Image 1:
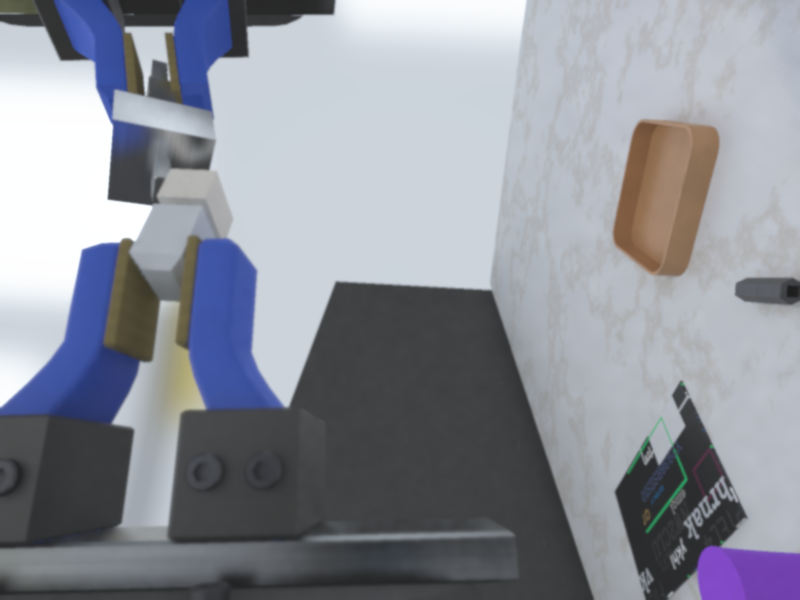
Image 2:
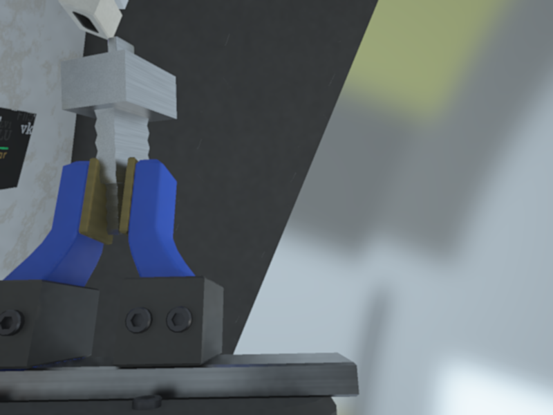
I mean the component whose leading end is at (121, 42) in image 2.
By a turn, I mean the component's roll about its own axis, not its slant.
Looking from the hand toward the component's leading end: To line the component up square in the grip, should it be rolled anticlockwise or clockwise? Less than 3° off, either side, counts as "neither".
clockwise
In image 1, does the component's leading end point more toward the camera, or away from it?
toward
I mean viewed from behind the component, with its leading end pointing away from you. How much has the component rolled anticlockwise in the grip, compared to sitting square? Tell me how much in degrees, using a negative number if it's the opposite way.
+18
